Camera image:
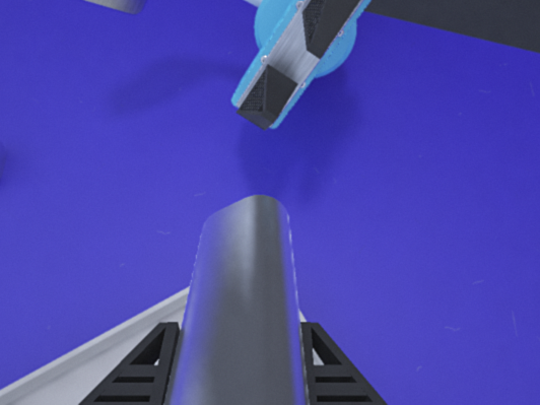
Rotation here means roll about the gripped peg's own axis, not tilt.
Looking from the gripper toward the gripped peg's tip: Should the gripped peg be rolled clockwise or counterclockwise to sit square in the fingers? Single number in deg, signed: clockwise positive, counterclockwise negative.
27
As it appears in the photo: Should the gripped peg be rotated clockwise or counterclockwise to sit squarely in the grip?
clockwise
